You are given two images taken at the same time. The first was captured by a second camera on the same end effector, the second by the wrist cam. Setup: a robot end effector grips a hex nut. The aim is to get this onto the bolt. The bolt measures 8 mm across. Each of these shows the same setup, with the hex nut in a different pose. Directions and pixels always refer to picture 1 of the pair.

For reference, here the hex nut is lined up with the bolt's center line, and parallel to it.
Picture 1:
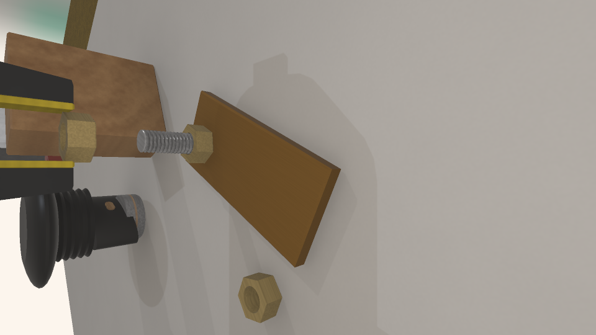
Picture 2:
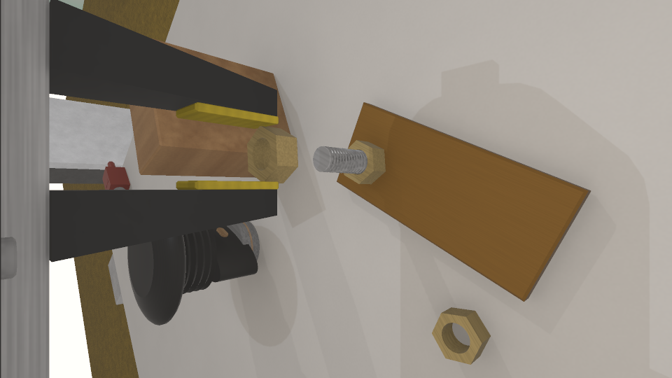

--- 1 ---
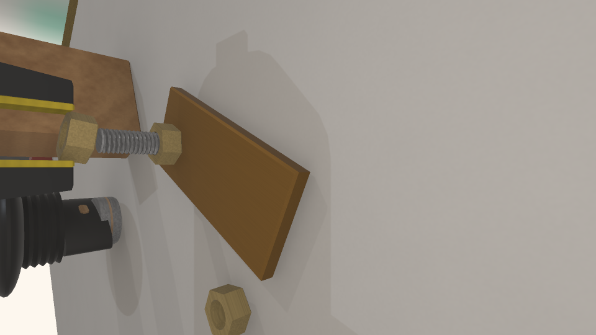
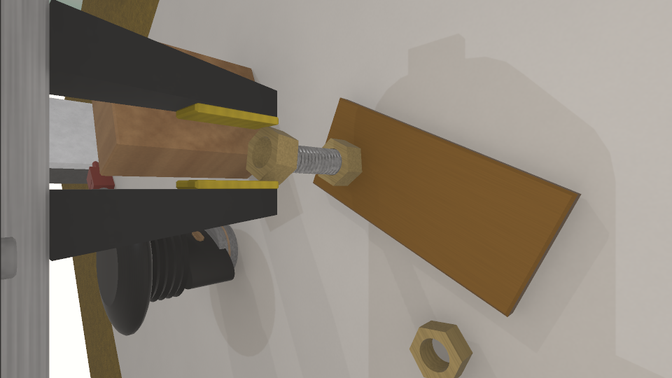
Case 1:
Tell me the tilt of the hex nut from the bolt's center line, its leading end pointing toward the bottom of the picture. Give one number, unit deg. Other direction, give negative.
+9
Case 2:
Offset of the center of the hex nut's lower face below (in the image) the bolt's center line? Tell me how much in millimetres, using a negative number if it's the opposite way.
0.0
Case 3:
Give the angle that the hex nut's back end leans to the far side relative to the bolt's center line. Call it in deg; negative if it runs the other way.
0
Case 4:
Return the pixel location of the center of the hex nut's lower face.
(90, 140)
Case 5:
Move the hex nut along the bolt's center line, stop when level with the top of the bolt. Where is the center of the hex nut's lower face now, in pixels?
(98, 140)

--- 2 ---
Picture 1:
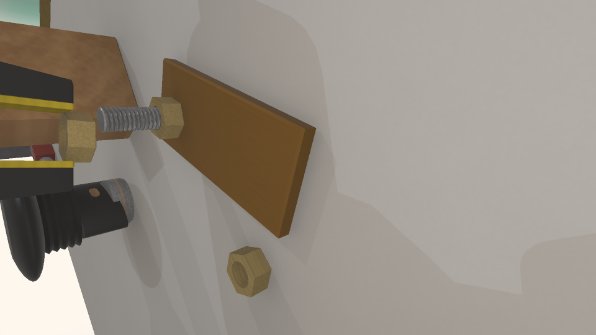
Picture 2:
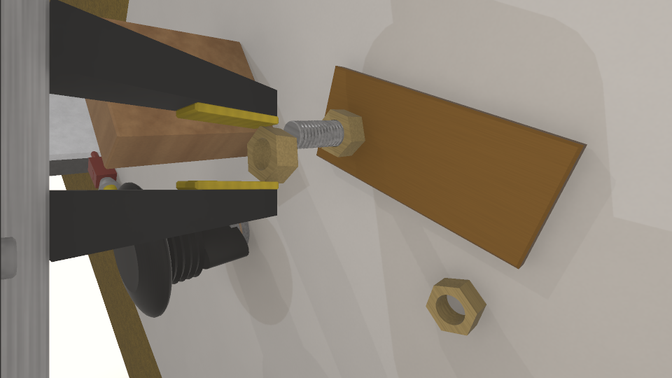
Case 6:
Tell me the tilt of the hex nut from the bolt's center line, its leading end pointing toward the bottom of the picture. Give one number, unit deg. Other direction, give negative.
+8
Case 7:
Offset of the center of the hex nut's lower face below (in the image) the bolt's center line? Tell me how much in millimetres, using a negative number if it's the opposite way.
+5.4
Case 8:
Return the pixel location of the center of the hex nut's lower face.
(90, 138)
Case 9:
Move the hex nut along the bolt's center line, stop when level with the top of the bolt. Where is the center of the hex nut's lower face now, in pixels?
(102, 137)

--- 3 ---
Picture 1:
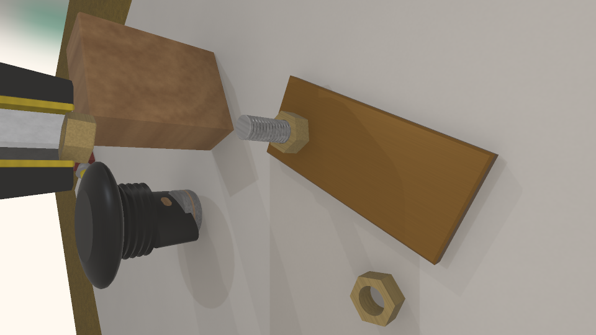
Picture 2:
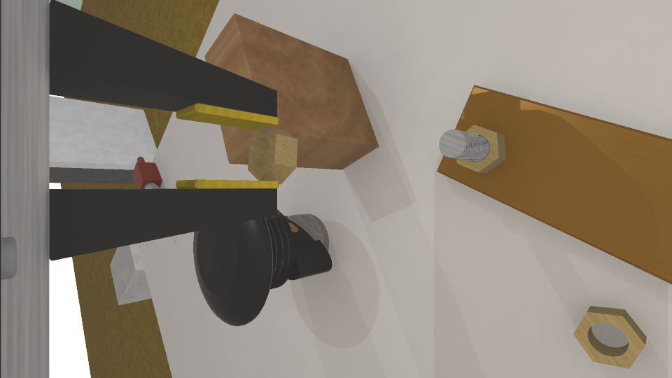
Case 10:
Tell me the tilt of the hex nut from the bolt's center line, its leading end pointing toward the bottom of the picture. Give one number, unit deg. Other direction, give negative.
+6
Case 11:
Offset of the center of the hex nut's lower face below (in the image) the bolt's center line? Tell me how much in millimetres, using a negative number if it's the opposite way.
+7.3
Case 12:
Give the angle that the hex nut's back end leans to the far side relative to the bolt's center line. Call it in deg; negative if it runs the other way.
+5
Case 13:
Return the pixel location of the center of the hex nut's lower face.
(90, 139)
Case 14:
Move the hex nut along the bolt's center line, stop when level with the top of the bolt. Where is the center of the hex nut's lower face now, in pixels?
(190, 144)

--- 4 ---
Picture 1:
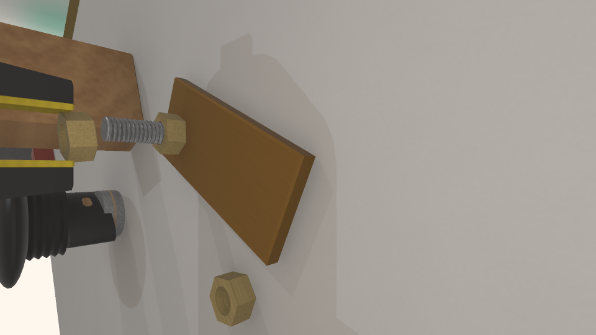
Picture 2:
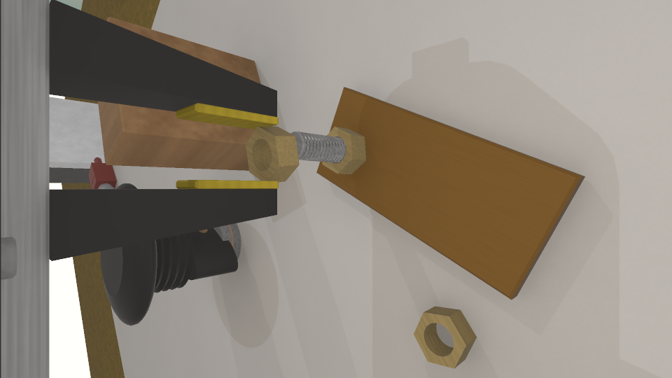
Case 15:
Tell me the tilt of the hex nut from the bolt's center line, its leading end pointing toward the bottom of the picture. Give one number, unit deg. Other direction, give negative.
-6
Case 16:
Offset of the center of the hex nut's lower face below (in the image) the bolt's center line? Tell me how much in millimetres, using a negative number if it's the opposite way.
+2.6
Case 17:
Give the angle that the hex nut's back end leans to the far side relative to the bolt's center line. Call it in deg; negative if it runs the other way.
-2
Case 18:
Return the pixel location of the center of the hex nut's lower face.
(90, 136)
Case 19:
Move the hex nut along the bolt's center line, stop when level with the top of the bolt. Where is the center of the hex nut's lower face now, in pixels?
(103, 137)

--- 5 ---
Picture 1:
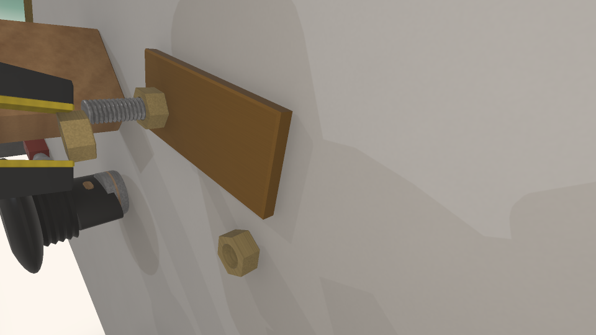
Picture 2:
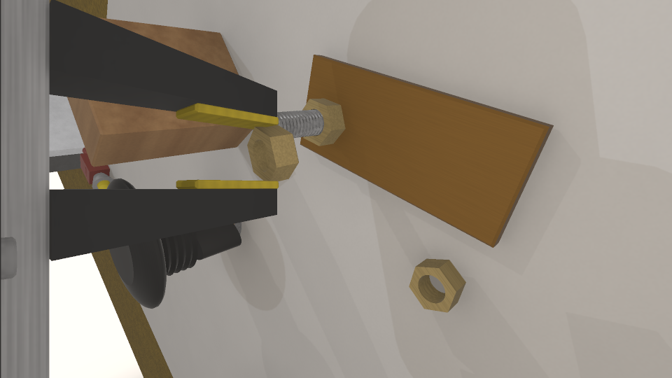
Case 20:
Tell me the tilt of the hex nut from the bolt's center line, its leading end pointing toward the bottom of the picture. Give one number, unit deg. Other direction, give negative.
-2
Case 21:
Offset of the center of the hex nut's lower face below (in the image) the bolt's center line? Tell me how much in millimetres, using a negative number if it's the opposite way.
+6.7
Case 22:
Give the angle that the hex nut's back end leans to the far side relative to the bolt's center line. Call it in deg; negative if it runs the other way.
+7
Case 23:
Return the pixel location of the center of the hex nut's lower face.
(90, 134)
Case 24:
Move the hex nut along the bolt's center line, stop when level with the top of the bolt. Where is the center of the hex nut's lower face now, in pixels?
(94, 133)
